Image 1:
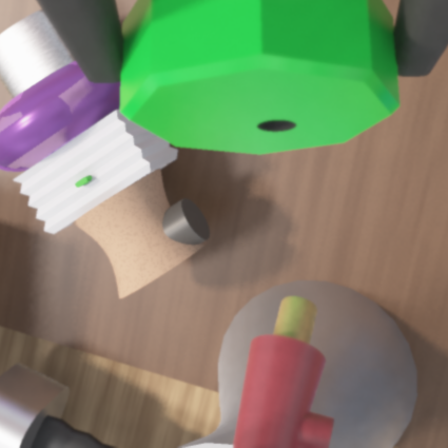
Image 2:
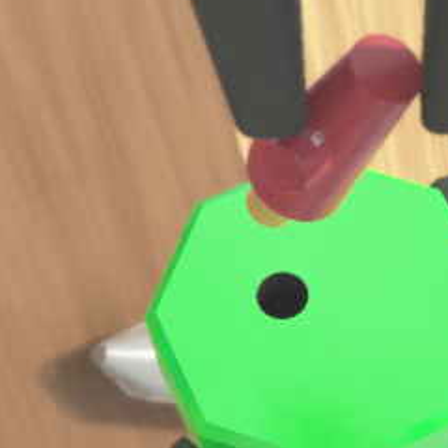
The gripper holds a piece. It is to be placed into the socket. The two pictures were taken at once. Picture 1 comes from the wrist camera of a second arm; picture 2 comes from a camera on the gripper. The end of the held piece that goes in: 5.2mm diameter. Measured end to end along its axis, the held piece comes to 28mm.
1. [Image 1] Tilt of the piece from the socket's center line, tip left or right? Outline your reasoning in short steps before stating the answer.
Tip at (299, 304)
10 mm back along its center line: (283, 370)
If it were straight, that would be at (302, 377)
The difference has a component of 18.4 px left
At about 7.25 px/mm, that's 18.4 / 7.25 = 2.5 mm
Its rear end leans asin(2.5 / 10) = 14° that way, so its tip points right
=> Right
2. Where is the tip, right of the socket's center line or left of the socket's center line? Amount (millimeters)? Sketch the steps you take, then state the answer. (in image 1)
Tip at (299, 304), socket at (276, 125)
Gap along the axis ≈ 27.7 mm
Pushed straight in, it lands at (292, 121)
Its miss has a component of 16.2 px right
Scale that way ≈ 6.5 px/mm
Offset = 16.2 / 6.5 = 2.5 mm
=> Right, 2.5 mm
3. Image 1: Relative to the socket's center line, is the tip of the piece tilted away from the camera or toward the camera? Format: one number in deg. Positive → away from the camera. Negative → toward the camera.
20
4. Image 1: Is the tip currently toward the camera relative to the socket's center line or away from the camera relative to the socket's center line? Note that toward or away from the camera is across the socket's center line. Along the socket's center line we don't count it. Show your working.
Image 1: tip at (299, 304), socket at (276, 125)
Image 2: tip at (269, 205), socket at (282, 295)
Let g be the gap along the axis, d the offset away from image 1's camera, and s the offset to the right in image 1
s ≈ 2.5 mm
In image 1 it looks 25.7 mm out along the axis: 0.95 g + 0.31 d = 25.7
In image 2 it looks -0.4 mm across the axis (right is positive): -0.7 d - 0.71 s = -0.4
Solving: g = 27.7 mm, d = -2.0 mm
=> Toward
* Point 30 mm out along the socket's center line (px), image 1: (282, 323)
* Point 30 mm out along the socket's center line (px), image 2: (269, 167)
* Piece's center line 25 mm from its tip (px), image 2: (373, 83)
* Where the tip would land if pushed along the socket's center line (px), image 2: (281, 320)
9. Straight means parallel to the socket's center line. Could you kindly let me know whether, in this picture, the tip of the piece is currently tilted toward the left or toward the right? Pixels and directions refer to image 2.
The tip is tilted toward the left.
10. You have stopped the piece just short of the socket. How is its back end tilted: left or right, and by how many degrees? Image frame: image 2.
Right, 24°
